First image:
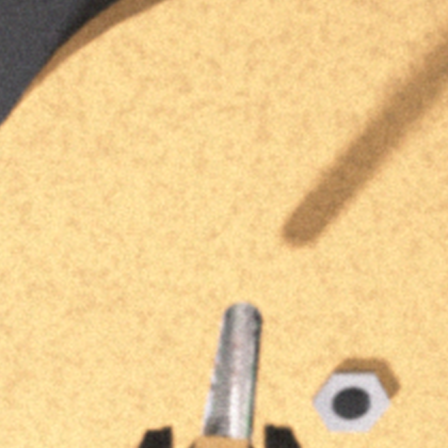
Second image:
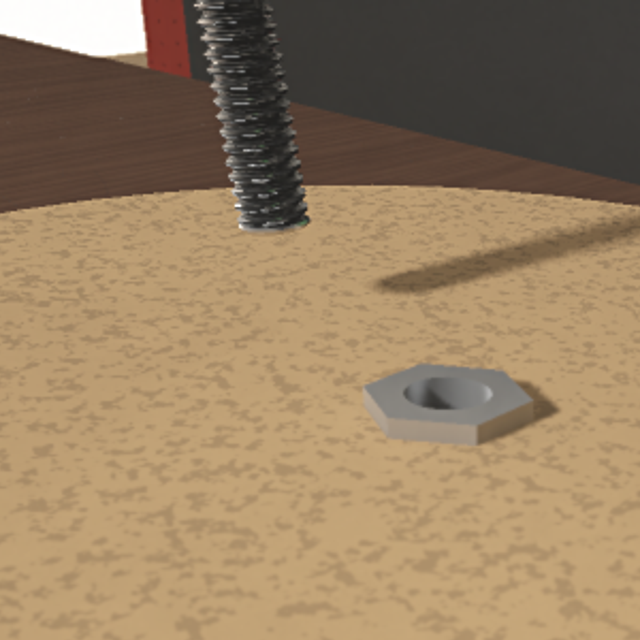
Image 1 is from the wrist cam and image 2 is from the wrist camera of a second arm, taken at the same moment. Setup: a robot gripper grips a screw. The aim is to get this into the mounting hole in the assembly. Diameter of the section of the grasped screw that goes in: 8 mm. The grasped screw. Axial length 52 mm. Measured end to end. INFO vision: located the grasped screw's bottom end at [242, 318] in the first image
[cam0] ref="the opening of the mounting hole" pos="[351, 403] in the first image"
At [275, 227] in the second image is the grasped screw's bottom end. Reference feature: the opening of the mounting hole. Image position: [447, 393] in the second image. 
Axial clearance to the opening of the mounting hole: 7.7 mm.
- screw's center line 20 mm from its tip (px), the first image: [235, 375]
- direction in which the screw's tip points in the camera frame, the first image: [0.08, -0.45, 0.89]
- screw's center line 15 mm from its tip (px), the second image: [248, 81]
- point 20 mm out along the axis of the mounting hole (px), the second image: [443, 181]
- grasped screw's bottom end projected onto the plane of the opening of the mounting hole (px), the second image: [281, 295]
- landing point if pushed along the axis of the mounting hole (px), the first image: [241, 299]
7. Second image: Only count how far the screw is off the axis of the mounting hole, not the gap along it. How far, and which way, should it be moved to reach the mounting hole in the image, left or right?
16.5 mm right
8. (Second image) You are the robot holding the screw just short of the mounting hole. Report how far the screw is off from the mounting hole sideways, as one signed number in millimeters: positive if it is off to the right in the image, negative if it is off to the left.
-16.5 mm
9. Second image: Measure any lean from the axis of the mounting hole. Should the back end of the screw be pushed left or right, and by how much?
Right, 6°
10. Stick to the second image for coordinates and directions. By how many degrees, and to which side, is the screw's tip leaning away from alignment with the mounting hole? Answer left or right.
6 degrees, right
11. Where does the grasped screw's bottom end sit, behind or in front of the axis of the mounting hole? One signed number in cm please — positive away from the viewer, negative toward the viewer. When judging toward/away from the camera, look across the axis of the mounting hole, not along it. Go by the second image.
2.99
